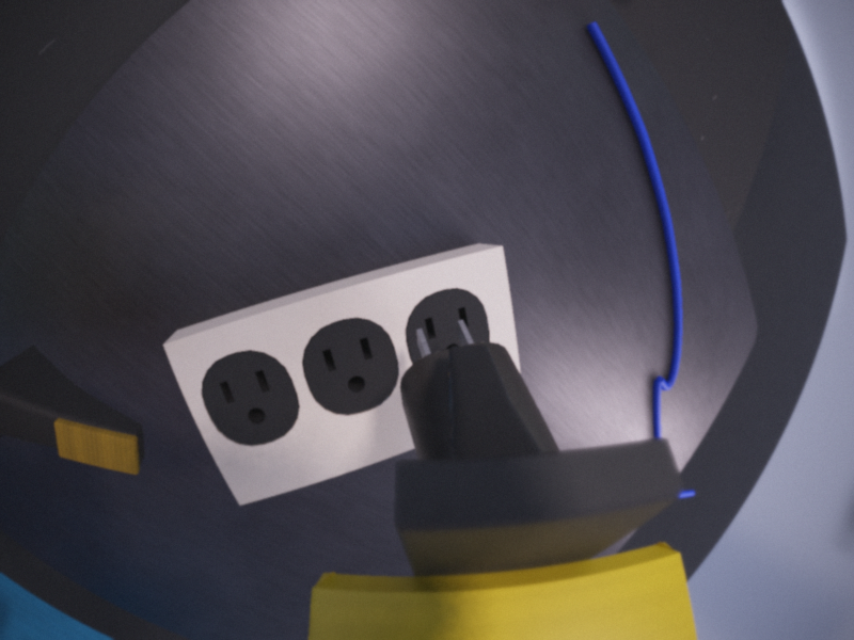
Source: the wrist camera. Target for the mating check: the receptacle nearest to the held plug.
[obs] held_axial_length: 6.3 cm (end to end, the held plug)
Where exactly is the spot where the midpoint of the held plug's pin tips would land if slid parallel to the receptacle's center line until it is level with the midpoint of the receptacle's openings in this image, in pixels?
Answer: (425, 332)
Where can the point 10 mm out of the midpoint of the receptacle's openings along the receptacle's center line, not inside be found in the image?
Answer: (461, 344)
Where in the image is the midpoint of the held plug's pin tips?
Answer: (439, 342)
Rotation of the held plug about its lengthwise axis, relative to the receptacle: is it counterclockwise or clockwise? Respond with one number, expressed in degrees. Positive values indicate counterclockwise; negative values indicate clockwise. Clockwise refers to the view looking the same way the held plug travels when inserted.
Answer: -1
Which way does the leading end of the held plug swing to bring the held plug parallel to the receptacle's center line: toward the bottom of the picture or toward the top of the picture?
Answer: down
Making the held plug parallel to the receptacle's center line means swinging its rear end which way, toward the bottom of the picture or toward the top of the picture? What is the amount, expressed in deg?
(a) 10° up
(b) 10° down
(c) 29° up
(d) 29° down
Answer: c
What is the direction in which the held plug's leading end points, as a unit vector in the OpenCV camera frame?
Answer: [-0.26, -0.67, 0.69]
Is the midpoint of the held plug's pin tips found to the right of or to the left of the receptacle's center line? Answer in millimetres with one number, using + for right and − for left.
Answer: -9.1
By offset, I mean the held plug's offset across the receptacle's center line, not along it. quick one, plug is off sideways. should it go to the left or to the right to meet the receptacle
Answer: to the right
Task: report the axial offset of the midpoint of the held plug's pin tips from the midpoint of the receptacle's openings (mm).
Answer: 12.9 mm
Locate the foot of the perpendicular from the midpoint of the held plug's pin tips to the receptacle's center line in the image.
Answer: (465, 346)
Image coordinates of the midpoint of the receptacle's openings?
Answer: (449, 336)
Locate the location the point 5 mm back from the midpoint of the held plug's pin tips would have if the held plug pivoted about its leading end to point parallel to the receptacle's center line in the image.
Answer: (446, 347)
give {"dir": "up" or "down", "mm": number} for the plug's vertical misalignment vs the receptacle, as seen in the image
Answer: {"dir": "up", "mm": 2.4}
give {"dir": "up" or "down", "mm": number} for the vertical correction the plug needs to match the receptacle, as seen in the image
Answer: {"dir": "down", "mm": 2.4}
